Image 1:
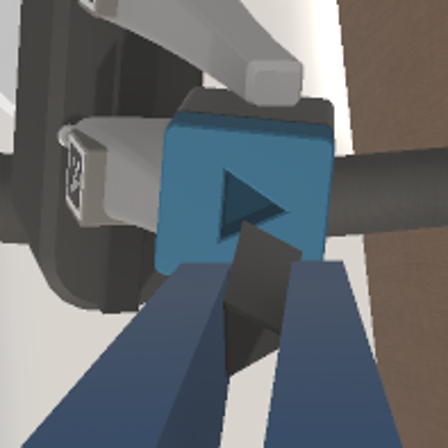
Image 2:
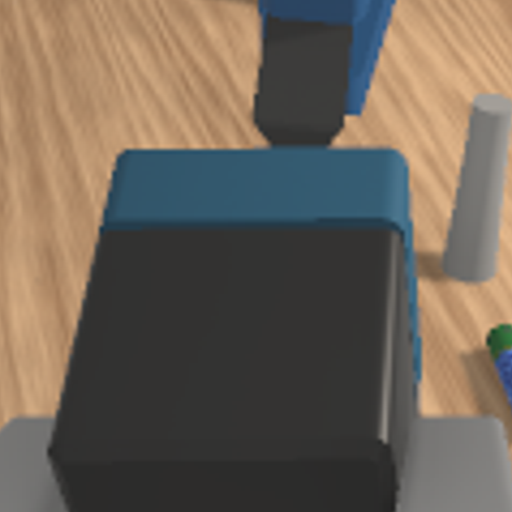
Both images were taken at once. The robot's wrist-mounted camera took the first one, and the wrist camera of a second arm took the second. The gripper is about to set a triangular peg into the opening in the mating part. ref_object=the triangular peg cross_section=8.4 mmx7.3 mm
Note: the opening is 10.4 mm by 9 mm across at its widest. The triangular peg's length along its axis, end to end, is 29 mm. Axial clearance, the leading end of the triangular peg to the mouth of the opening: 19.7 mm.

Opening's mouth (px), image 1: x=243, y=207
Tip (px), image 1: x=263, y=250
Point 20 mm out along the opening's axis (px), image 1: x=232, y=252
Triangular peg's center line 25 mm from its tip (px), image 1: x=250, y=326
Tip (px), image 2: x=297, y=147
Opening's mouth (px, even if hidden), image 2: x=278, y=261
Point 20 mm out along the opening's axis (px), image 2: x=297, y=111
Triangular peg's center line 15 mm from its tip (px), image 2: x=308, y=50
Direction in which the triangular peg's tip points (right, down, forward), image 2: [0.02, 0.77, -0.63]
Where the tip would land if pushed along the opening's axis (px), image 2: x=279, y=295
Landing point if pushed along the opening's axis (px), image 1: x=271, y=207
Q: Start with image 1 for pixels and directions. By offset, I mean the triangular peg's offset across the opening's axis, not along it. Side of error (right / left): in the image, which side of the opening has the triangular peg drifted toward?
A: Right
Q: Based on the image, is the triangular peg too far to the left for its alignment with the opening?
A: No
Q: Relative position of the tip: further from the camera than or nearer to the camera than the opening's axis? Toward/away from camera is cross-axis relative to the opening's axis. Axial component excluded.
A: Nearer
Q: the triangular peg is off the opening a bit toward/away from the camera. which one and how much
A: toward, 1 mm
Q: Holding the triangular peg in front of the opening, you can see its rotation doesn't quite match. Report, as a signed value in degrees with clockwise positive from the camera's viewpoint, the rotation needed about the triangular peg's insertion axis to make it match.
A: +6.6 degrees
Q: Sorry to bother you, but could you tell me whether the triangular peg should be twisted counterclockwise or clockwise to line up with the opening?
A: Clockwise
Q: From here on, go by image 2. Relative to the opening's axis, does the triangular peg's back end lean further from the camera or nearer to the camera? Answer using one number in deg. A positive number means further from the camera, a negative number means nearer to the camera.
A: 0.0
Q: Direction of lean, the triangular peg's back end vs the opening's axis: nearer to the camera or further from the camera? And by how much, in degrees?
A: 0.0°
